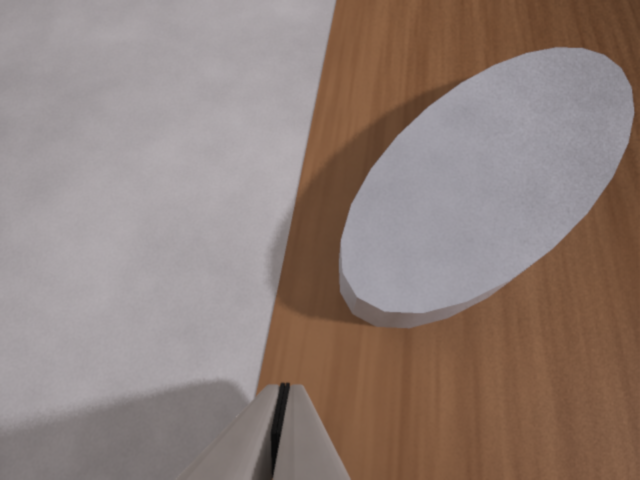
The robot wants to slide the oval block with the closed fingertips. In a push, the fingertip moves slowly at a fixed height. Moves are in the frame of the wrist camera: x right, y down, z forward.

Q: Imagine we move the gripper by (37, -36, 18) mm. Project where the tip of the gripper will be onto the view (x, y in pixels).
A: (411, 259)

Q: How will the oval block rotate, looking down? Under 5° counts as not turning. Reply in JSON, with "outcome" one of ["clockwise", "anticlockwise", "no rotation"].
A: {"outcome": "no rotation"}
